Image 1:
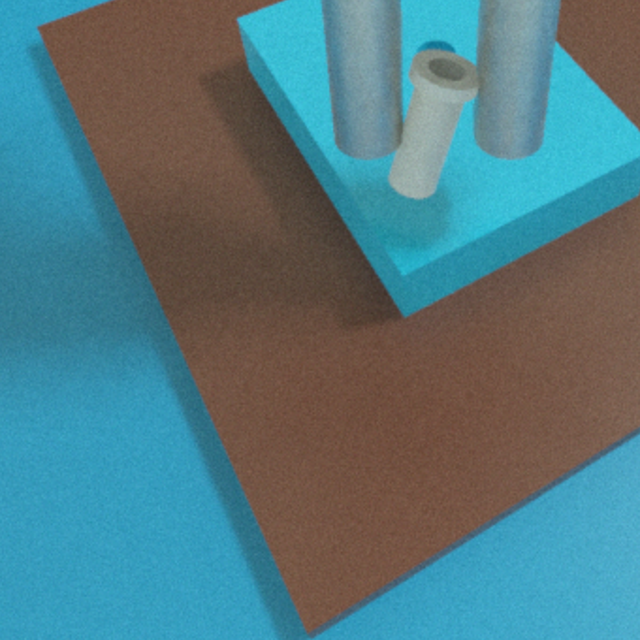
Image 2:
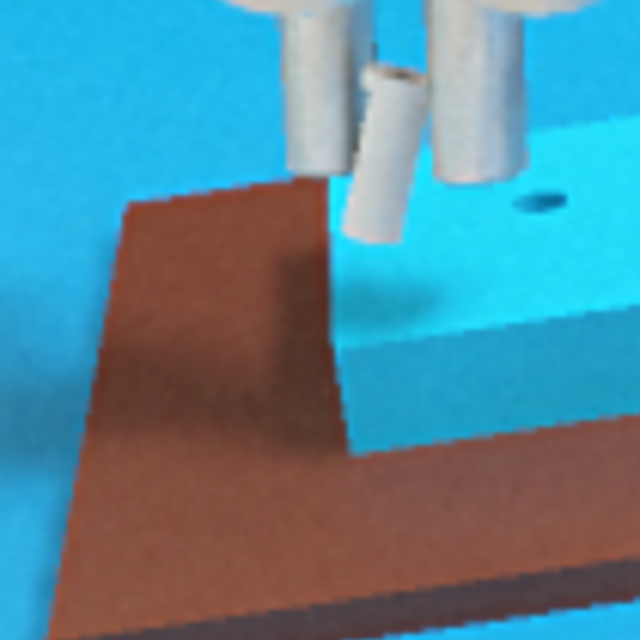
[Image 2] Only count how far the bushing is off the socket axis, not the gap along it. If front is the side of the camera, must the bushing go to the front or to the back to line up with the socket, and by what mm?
To the back, 29 mm.
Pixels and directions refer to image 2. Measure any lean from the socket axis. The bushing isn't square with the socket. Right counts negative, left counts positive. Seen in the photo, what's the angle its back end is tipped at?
-20°
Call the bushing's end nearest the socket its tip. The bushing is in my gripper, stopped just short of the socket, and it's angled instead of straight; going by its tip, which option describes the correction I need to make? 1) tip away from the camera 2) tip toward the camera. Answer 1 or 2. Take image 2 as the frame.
1
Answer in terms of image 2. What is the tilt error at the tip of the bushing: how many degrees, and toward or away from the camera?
7° toward the camera
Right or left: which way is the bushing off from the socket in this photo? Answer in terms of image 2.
It's off to the left.
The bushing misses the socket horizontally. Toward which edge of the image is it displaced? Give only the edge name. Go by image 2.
left
